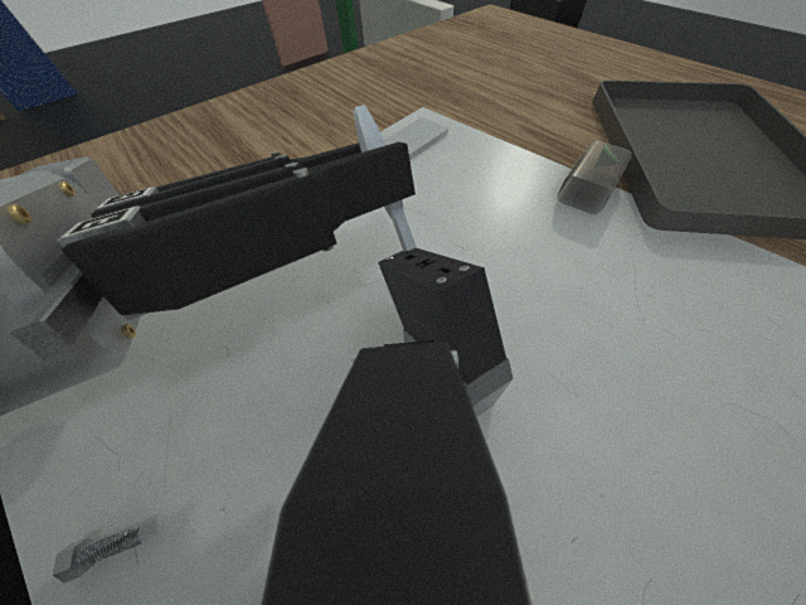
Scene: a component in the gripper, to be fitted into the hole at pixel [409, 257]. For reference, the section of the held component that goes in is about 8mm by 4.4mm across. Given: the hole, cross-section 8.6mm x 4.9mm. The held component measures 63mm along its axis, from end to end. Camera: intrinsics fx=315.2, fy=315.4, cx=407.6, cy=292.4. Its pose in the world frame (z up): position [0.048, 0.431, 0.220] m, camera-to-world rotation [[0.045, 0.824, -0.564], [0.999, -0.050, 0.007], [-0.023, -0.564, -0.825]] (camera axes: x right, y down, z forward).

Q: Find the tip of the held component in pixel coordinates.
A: (409, 249)
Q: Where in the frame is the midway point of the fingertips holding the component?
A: (394, 165)
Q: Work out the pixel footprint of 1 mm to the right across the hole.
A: 2.0
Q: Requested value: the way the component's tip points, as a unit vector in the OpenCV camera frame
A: [0.34, 0.90, 0.28]
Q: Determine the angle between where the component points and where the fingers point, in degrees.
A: 89
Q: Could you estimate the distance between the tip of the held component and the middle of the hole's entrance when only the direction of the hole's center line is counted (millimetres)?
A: 6.4
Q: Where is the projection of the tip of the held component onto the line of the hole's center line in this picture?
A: (405, 245)
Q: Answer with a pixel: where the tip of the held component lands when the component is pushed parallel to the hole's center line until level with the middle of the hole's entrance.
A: (413, 261)
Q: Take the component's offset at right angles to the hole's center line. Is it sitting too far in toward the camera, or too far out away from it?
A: Too far in toward the camera
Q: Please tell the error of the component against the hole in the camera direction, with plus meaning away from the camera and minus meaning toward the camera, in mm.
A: -7.8 mm
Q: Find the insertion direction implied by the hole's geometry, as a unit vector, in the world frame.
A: [0.50, 0.27, -0.82]
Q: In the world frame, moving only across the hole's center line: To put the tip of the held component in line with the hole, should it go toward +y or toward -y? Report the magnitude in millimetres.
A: 1.6 mm -y
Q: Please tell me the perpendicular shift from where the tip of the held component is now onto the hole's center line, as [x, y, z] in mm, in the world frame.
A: [-6.4, -1.6, -4.4]
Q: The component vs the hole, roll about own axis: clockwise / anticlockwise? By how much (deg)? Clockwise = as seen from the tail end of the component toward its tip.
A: Unclear from this view: somewhere between 25° clockwise and 10° anticlockwise. I'd look again from closer, or from another side.
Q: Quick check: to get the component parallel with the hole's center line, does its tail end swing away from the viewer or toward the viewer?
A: toward
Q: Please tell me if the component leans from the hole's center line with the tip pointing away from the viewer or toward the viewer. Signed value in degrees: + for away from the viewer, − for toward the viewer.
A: -7
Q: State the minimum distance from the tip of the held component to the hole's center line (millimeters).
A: 7.9
